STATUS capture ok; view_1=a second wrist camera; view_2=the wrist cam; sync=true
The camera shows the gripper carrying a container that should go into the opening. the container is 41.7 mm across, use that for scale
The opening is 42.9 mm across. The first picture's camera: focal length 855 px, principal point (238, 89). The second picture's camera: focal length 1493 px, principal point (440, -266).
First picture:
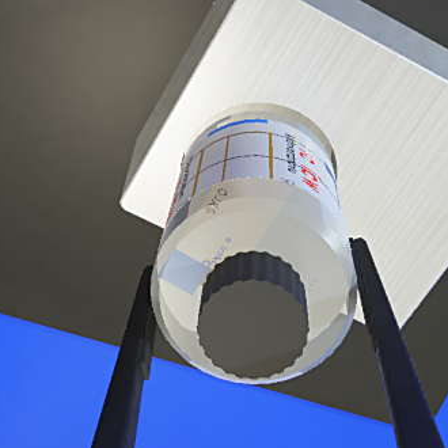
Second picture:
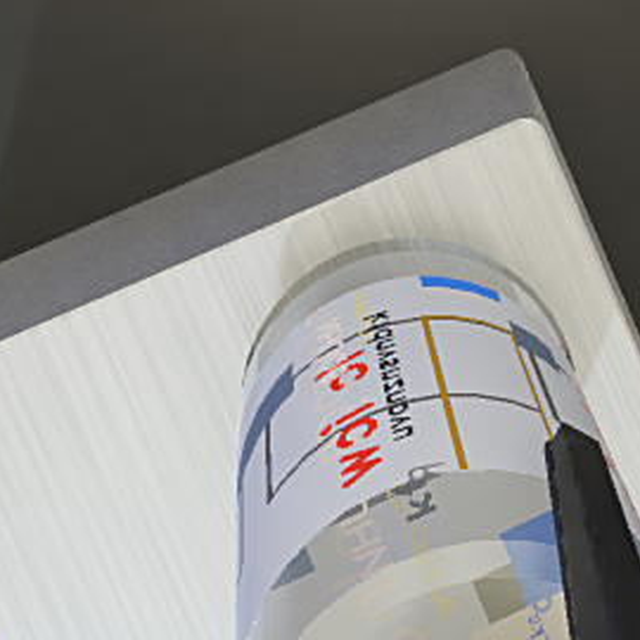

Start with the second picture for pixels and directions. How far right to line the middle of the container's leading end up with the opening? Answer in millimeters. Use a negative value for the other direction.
0.5

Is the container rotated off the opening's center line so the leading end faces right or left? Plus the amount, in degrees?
6 degrees left

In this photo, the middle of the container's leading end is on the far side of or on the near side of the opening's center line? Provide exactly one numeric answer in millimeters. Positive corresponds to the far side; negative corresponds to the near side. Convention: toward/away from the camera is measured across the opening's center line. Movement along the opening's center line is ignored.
-1.1

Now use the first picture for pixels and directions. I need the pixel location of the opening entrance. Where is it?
(258, 174)

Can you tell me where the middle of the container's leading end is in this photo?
(256, 182)

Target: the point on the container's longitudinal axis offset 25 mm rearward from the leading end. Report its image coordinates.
(255, 220)

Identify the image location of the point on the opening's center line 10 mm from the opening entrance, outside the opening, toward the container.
(259, 192)

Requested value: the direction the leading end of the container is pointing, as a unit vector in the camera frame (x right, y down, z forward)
[0.03, -0.26, 0.96]

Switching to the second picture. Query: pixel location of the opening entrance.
(409, 405)

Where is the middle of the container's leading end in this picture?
(405, 406)

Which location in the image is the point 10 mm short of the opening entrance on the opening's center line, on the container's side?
(409, 444)

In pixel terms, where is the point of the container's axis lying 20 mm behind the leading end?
(424, 498)

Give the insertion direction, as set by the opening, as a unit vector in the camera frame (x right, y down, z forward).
[-0.02, -0.02, 1.00]

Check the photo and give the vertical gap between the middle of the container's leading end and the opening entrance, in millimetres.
2.5

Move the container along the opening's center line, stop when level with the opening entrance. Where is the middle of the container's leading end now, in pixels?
(405, 397)

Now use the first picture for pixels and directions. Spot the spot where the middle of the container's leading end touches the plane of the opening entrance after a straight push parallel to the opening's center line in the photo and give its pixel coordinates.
(256, 178)
